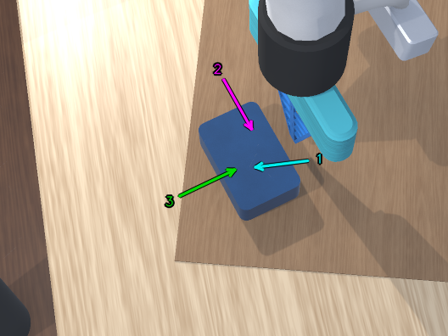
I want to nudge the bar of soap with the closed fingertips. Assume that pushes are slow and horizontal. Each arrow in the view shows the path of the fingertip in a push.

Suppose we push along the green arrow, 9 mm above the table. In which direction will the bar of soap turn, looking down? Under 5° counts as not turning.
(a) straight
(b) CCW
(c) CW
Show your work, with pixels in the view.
The push goes from (179, 196) to (234, 169).
In the view, it goes mostly right.
The center of mass is at (249, 160).
The push's line passes through the center of mass.
Pushing right, through the center of mass, slides it with almost no turn.
Answer: a
